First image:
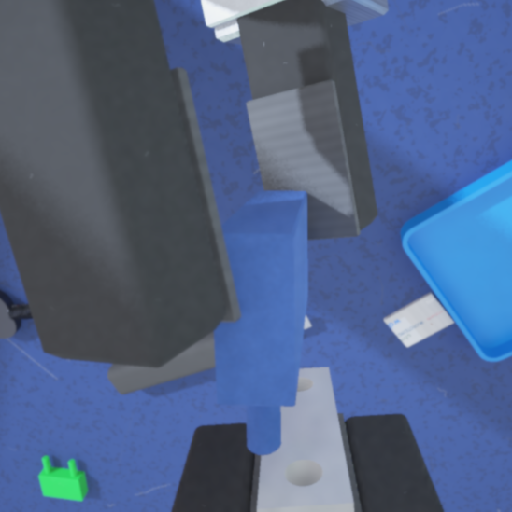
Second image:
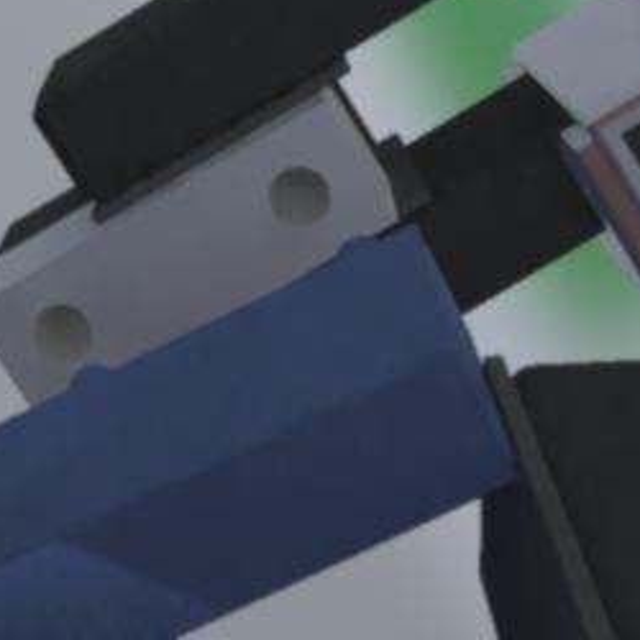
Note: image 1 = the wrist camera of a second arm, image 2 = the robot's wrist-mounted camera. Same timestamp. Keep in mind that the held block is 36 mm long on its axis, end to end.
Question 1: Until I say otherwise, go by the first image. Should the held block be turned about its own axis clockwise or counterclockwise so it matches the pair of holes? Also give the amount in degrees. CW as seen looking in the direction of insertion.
Counterclockwise, 4.8°
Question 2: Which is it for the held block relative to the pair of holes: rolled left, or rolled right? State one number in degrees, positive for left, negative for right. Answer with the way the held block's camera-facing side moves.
+4.8
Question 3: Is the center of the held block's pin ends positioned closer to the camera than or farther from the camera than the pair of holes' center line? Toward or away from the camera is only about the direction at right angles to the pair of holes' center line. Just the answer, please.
Closer
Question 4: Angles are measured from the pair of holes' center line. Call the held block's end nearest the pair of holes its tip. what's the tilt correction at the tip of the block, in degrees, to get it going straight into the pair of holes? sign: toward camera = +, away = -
+1.8°
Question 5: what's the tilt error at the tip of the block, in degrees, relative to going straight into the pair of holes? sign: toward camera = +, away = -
-1.8°
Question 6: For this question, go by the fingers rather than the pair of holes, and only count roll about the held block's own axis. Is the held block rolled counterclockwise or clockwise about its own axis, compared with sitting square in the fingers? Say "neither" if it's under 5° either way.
Counterclockwise
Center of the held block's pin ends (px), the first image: (274, 394)
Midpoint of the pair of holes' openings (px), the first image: (301, 421)
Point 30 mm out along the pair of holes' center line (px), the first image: (293, 277)
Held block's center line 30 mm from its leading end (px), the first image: (271, 240)
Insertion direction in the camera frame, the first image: [0.04, 0.98, 0.19]
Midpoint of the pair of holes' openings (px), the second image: (179, 266)
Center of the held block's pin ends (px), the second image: (228, 324)
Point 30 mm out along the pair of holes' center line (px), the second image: (154, 423)
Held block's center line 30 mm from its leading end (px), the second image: (218, 494)
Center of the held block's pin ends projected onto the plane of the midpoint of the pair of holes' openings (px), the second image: (231, 287)
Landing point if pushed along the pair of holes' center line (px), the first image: (276, 433)
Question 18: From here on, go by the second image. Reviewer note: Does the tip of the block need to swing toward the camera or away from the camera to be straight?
The tip needs to swing 2.9° toward the camera.
